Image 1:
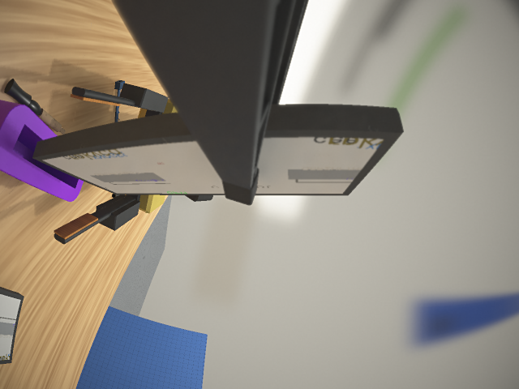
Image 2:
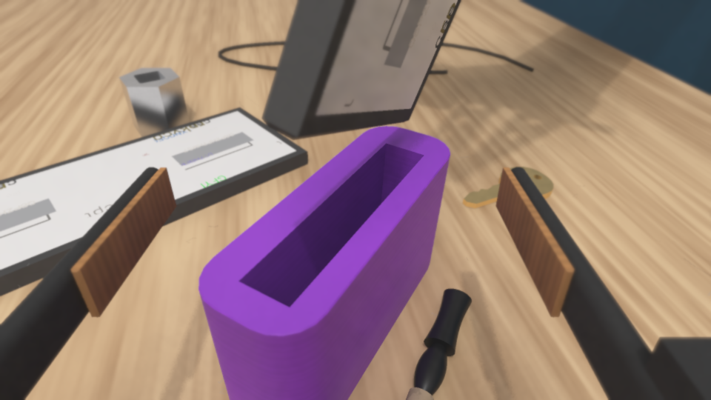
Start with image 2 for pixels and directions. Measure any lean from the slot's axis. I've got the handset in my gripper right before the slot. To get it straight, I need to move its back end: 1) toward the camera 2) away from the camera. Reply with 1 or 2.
1
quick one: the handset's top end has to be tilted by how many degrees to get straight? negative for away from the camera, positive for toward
+14°
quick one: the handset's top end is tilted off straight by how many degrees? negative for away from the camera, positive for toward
-14°
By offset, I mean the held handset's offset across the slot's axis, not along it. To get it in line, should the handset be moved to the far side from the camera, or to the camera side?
To the camera side, 2.1 mm.
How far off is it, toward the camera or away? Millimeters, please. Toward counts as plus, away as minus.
-2.1 mm
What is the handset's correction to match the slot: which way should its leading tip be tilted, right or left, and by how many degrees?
Right, 19 degrees
